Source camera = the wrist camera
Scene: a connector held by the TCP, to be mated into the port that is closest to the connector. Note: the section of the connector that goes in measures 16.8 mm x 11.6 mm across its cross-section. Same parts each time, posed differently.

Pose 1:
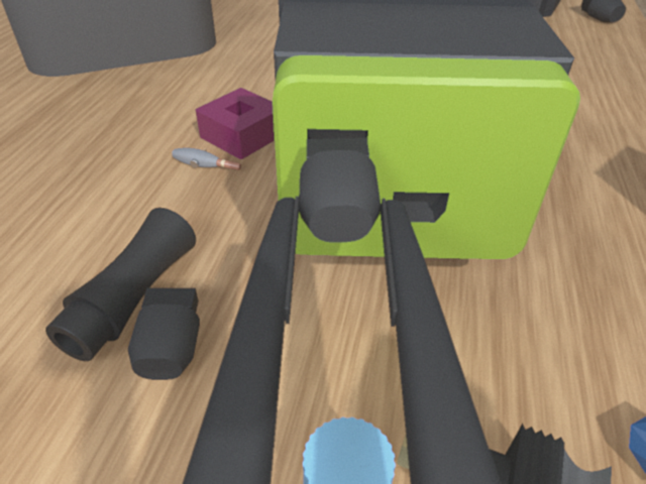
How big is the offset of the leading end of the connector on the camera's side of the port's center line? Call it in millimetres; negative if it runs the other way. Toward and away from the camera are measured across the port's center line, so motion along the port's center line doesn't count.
0.1
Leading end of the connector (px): x=336, y=155
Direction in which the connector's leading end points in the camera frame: [-0.01, -0.69, 0.72]

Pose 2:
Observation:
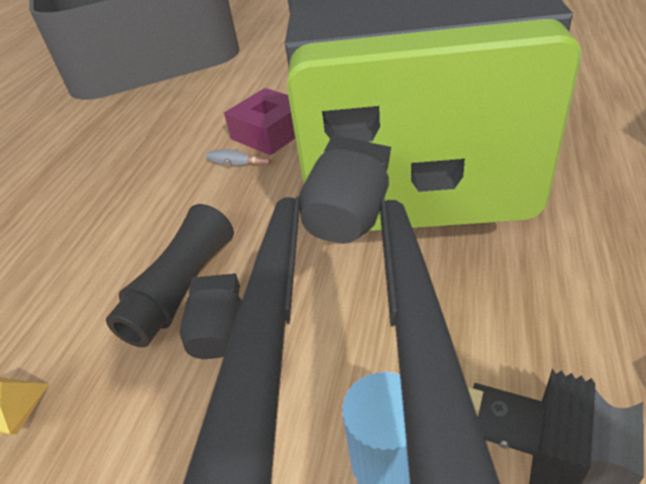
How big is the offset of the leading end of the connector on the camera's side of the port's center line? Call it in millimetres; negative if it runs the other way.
0.5
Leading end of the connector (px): x=360, y=157
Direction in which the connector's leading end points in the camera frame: [0.30, -0.66, 0.69]

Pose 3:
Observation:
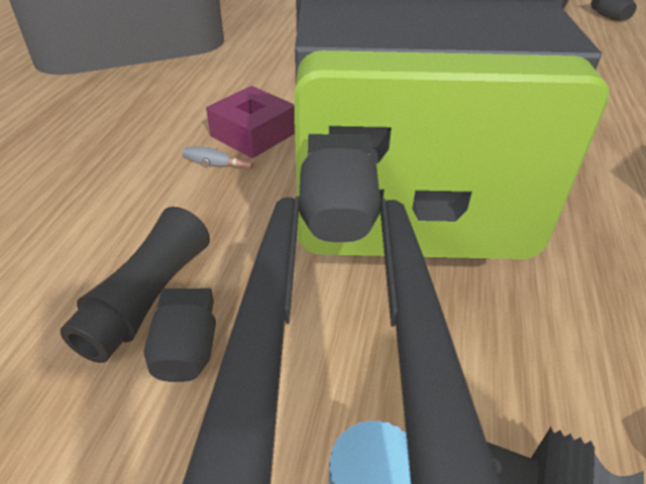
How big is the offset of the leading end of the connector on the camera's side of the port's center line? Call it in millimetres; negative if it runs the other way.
0.0
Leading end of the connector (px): x=338, y=150
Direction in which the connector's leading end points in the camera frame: [0.00, -0.75, 0.66]

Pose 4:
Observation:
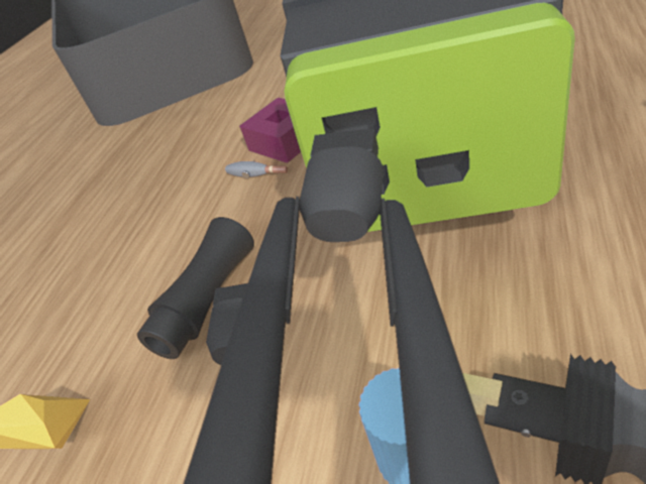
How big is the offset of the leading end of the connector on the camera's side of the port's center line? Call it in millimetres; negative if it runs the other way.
6.0
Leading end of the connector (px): x=348, y=147
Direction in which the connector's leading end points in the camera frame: [0.13, -0.78, 0.62]
